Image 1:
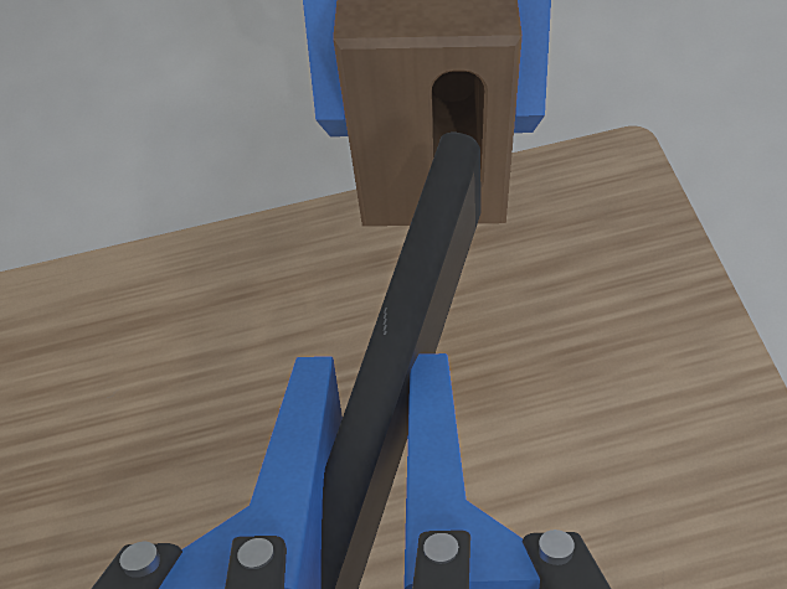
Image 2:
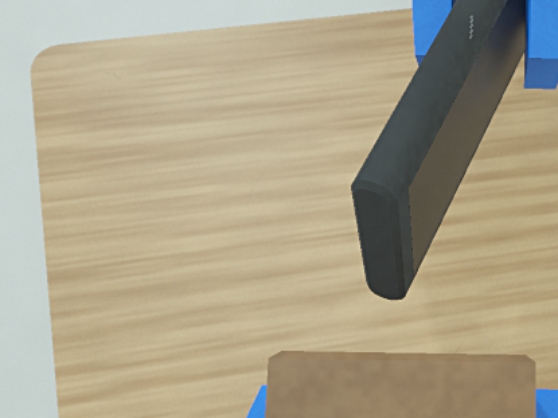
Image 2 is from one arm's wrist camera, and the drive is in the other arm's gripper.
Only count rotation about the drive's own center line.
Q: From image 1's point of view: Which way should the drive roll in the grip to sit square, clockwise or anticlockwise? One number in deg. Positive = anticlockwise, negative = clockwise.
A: -3

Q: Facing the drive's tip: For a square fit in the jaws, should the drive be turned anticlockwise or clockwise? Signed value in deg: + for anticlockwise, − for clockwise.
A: 3

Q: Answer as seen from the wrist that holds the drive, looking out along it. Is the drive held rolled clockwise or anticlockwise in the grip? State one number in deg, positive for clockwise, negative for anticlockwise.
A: -3

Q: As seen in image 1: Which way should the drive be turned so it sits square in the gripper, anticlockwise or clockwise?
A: clockwise
